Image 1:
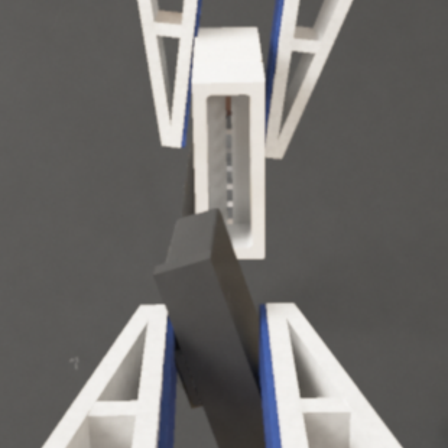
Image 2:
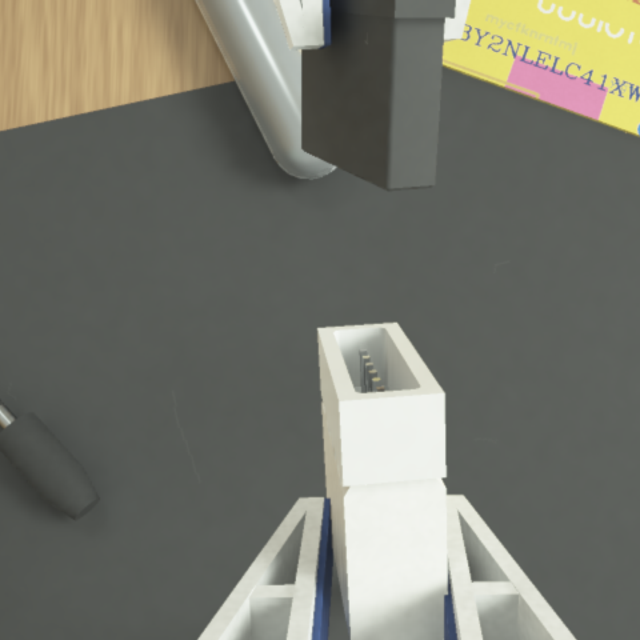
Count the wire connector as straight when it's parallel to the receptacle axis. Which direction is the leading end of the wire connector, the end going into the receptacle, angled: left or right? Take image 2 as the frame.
left
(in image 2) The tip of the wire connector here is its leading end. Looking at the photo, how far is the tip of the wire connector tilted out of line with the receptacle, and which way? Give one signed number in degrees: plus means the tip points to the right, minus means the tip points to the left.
-4°
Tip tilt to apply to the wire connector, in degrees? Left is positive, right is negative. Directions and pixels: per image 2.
-4°
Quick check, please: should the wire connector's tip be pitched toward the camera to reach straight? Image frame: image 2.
Yes
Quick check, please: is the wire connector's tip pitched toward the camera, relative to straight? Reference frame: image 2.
No
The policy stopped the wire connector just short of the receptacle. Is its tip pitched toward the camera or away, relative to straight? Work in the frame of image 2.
Its tip is pitched away from the camera.
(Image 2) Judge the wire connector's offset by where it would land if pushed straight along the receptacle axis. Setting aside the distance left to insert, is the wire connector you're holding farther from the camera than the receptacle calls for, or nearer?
Farther
